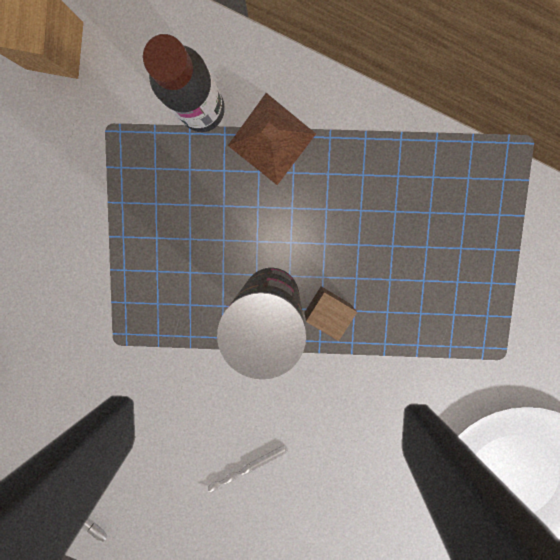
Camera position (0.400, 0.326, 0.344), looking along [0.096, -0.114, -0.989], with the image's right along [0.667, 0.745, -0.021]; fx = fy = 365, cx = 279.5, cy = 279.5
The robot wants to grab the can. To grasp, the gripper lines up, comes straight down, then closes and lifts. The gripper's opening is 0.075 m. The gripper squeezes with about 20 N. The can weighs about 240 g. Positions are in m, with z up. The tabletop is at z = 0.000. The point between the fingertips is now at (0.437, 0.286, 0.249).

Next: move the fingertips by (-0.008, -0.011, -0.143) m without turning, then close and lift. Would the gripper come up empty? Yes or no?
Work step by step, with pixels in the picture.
Open fingertips: (202, 309) and (314, 311)
Their height above the table: 0.105 m
Way in: clear.
The fingers overlap it by 0.029 m from their tips.
Width at the pads: 0.053 m
Once gripped, the pads press on it about 5° from head-on.
Weight: about 240 g
Center of mass: (267, 311), 0.010 m horizontally from the middle of where it's gripped
The pads can hold that.
Answer: No

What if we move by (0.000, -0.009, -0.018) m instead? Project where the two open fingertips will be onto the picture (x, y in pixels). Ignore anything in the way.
(139, 407) and (364, 413)

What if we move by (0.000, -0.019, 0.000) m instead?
(88, 460) and (350, 468)

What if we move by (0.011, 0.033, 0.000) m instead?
(249, 374) and (526, 381)

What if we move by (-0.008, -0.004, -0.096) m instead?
(192, 319) and (331, 323)

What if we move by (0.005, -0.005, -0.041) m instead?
(177, 383) and (368, 388)
